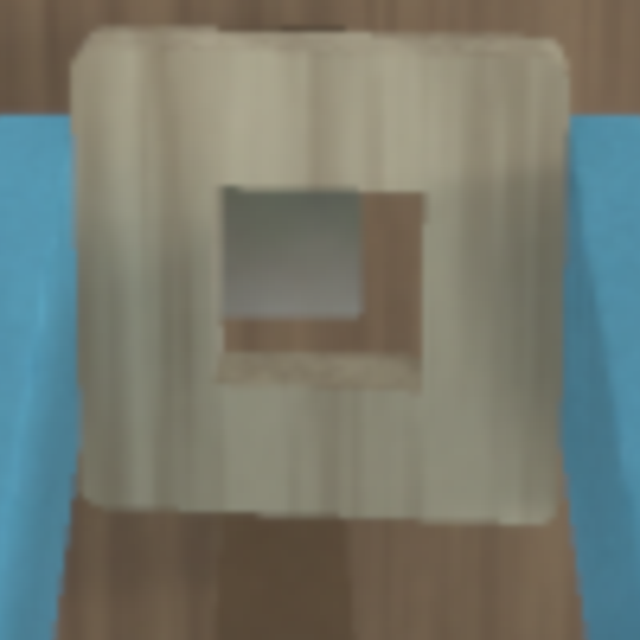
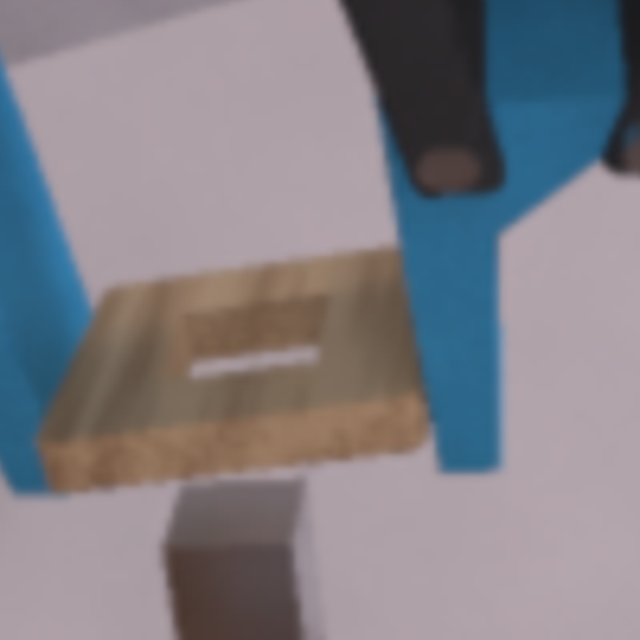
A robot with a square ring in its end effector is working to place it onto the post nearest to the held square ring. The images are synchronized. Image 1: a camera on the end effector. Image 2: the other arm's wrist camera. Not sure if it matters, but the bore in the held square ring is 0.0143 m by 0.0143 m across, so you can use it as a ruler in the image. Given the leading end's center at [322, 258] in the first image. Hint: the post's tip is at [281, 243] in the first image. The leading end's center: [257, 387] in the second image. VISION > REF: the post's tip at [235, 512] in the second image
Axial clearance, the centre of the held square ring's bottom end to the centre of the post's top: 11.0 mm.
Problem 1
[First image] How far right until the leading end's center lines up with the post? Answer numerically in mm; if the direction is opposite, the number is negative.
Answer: -3.0

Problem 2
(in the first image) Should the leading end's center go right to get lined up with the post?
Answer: No

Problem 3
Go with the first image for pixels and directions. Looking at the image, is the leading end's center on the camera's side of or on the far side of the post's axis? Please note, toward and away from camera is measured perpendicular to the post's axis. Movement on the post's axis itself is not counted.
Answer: Camera's side

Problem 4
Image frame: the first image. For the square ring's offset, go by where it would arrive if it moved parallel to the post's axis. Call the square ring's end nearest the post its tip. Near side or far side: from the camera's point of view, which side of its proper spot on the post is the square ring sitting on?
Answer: Near side

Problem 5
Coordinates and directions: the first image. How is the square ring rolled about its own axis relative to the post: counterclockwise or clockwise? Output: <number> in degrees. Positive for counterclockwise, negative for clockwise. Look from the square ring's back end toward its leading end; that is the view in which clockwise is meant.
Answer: 0

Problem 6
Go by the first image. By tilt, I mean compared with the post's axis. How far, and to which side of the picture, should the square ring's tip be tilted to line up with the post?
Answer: 5° to the left

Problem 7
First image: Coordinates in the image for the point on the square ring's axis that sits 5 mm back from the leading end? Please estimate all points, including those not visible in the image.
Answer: [317, 288]

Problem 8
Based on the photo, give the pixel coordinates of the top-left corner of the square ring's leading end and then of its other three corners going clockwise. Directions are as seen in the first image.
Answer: [85, 26], [565, 36], [554, 485], [94, 467]

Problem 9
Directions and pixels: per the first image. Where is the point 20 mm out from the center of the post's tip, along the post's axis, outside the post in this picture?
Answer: [280, 365]

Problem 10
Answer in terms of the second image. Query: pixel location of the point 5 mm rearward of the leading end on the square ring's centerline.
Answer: [246, 337]

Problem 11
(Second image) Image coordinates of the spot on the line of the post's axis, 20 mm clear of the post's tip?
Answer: [207, 315]

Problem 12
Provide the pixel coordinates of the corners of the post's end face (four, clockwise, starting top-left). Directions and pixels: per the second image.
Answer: [182, 482], [306, 477], [292, 543], [161, 547]

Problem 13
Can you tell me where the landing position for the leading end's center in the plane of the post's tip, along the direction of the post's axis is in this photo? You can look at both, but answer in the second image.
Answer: [271, 492]

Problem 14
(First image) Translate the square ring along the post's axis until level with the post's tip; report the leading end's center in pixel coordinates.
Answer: [320, 199]

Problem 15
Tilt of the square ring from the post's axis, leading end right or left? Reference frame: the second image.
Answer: Right

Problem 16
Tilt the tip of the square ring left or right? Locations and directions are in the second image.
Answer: Left
